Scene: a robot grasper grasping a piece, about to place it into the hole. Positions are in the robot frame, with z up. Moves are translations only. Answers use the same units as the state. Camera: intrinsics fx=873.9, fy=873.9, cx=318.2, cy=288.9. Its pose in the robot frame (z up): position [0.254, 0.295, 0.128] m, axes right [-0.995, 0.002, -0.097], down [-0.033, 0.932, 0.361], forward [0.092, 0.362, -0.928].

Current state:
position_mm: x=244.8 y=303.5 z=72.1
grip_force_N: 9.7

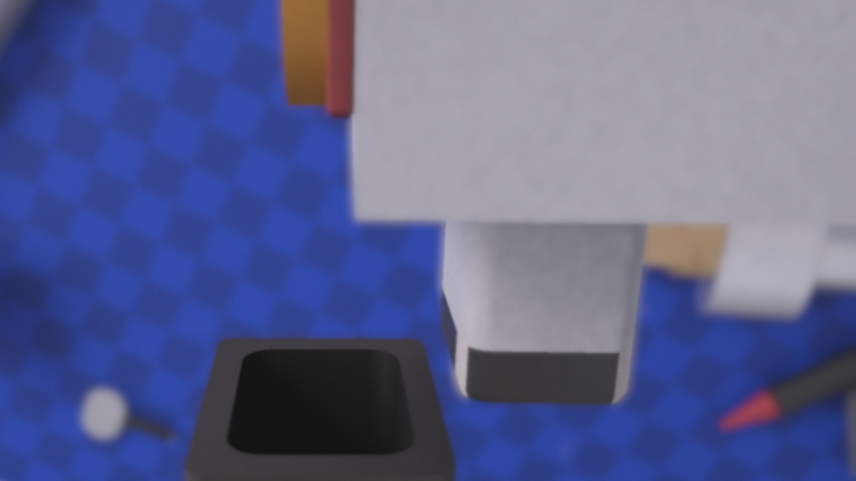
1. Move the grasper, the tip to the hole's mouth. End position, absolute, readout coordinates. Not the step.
x=258.5 y=303.7 z=78.0
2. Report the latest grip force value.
9.7 N
